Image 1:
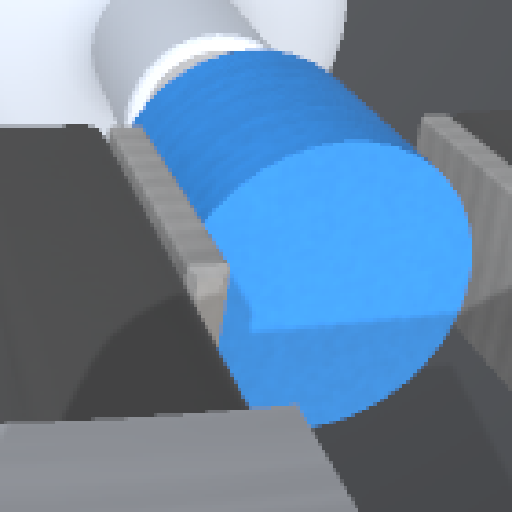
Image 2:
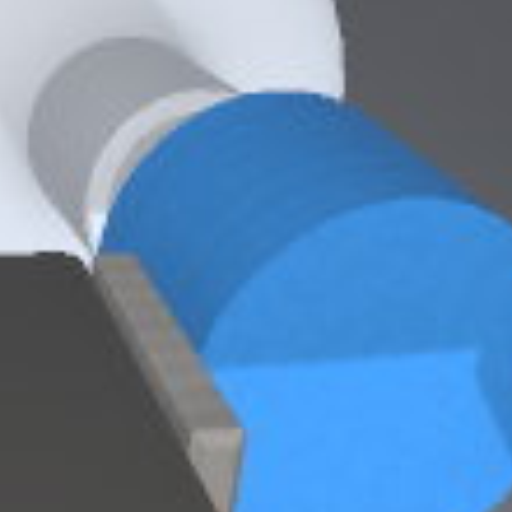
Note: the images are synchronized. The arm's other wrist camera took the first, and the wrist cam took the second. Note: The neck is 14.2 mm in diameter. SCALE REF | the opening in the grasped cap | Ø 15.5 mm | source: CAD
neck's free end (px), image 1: (213, 119)
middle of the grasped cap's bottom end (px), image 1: (241, 177)
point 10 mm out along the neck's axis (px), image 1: (247, 175)
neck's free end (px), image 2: (198, 203)
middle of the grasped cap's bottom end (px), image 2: (262, 256)
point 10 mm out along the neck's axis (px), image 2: (253, 256)
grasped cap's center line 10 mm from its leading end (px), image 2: (326, 331)
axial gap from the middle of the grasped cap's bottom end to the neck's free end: 10 mm
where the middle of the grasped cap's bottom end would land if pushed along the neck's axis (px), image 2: (205, 203)
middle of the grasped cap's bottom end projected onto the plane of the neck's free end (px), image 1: (207, 120)
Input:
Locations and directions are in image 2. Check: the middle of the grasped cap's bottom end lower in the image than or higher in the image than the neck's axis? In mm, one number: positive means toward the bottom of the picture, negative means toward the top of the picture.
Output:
0
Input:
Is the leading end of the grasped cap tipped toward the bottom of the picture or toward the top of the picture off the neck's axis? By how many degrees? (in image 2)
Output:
3° up
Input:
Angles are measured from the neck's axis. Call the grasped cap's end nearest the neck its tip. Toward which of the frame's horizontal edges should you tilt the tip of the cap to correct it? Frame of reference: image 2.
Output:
Toward the bottom edge
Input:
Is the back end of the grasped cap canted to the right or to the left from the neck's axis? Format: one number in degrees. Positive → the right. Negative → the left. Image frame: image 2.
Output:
-1
